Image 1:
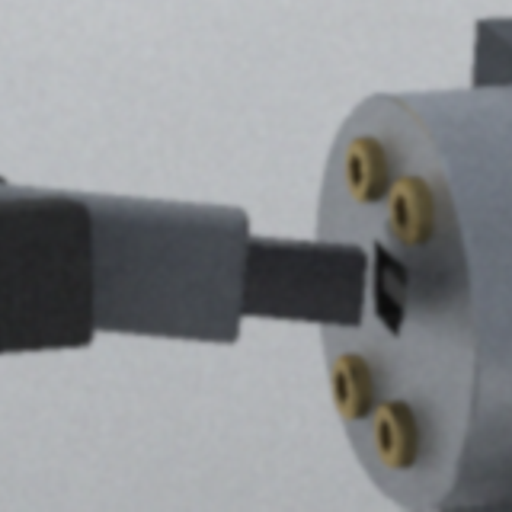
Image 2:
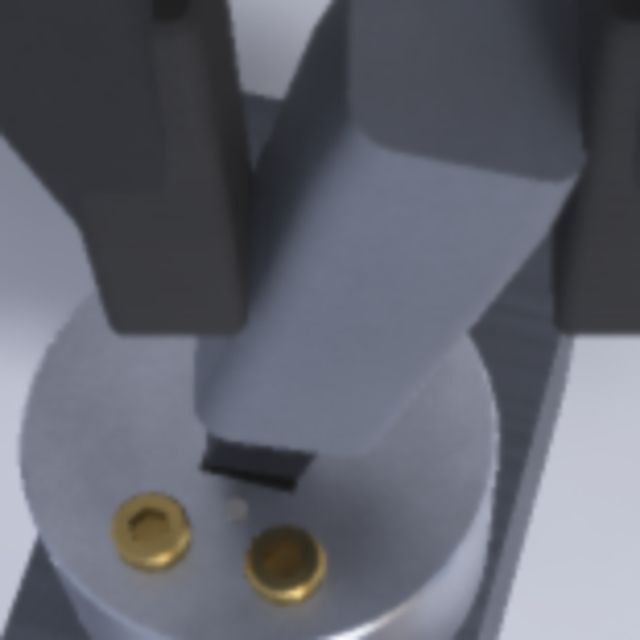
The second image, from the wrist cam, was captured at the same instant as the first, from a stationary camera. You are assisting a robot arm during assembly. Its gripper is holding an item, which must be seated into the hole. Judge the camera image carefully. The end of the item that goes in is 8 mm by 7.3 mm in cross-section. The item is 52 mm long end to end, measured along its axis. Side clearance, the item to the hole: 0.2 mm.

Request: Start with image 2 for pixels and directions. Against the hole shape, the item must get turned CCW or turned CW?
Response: CW
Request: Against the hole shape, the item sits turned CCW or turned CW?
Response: CCW
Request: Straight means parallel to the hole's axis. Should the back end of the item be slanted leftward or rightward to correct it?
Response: It should be slanted leftward.
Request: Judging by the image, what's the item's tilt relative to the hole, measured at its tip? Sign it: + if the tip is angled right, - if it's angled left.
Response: -16.3°
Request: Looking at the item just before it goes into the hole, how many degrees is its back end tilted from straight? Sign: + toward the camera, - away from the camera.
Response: +10.9°
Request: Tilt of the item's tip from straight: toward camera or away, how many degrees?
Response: Away, 10.9°
